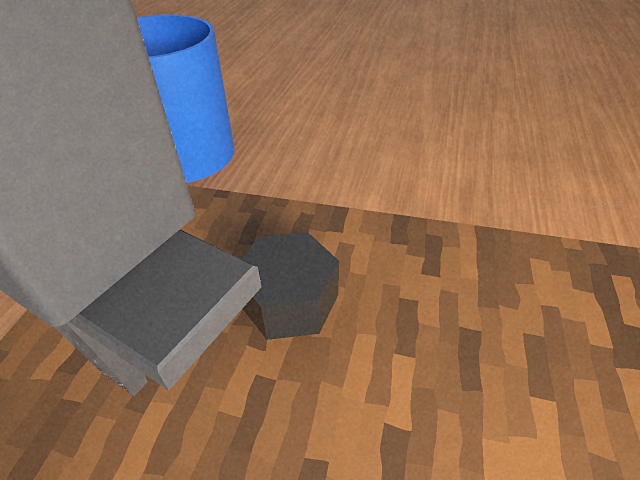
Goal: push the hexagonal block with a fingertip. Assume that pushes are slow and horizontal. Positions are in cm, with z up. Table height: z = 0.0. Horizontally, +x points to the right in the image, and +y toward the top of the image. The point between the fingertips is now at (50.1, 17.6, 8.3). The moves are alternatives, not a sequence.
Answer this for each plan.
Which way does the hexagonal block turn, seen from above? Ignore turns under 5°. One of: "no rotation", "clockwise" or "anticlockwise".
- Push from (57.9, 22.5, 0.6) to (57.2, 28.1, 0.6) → anticlockwise
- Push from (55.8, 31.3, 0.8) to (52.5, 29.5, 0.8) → anticlockwise
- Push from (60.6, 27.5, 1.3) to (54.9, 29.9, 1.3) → anticlockwise
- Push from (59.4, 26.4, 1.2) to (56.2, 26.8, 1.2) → no rotation
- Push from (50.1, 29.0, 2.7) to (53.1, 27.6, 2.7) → no rotation
